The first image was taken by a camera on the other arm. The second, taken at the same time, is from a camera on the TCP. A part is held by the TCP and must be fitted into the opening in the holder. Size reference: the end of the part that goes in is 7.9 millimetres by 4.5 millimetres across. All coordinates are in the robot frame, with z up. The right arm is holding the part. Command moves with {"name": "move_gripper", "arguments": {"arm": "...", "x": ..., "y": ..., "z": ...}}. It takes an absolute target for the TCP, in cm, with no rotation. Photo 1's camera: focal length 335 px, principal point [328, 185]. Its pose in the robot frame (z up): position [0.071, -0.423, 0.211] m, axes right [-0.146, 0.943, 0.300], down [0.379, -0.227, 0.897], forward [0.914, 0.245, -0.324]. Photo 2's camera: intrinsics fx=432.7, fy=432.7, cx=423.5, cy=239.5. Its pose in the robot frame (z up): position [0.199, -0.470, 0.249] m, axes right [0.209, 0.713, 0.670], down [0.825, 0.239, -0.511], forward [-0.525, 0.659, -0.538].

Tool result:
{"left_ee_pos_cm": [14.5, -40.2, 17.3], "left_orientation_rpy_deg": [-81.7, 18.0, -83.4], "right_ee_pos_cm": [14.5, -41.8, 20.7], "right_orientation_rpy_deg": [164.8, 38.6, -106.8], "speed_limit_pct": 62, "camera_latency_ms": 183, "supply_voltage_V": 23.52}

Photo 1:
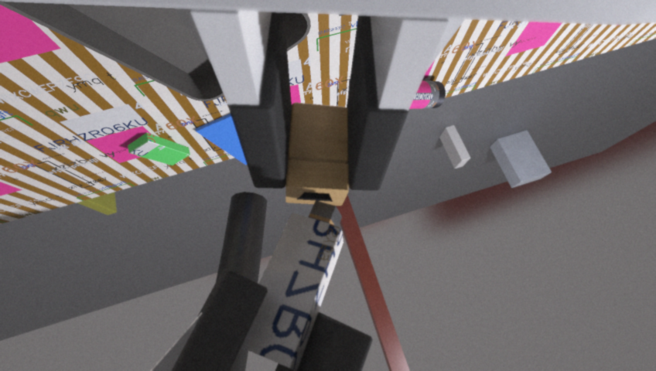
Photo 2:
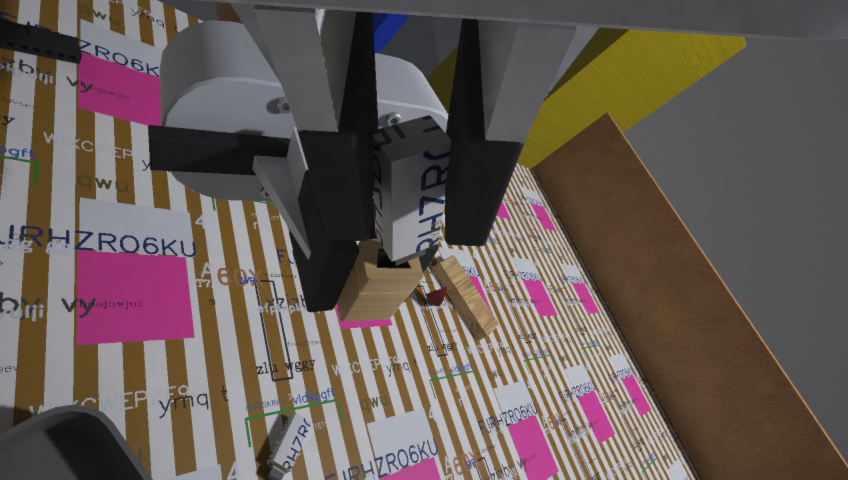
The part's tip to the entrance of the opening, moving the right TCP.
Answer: {"name": "move_gripper", "arguments": {"arm": "right", "x": 14.5, "y": -42.0, "z": 20.4}}
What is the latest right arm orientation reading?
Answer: [164.8, 38.6, -106.8]
